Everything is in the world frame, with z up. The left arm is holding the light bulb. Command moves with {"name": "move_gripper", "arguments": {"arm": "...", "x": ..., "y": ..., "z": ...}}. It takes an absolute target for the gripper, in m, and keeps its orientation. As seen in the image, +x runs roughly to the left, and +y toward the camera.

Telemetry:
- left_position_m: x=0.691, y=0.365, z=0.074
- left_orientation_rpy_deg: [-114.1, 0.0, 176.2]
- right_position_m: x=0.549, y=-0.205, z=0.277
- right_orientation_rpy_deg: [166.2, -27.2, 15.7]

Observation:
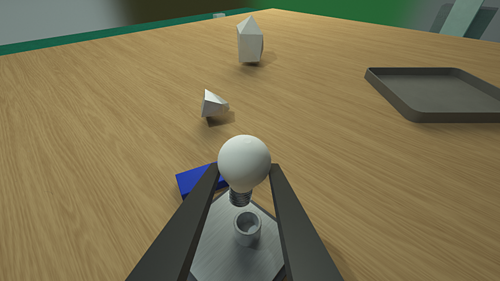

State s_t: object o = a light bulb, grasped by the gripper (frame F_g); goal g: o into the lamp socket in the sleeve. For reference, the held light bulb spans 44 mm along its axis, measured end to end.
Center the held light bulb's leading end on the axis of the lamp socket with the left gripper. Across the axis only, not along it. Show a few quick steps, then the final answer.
Now at x=0.691, y=0.365, z=0.074
Move by x=-0.005, y=-0.001, z=0.000
x: 0.691 - 0.005 = 0.686
y: 0.365 - 0.001 = 0.364
z: 0.074 + 0.000 = 0.074
So: {"name": "move_gripper", "arguments": {"arm": "left", "x": 0.686, "y": 0.364, "z": 0.074}}
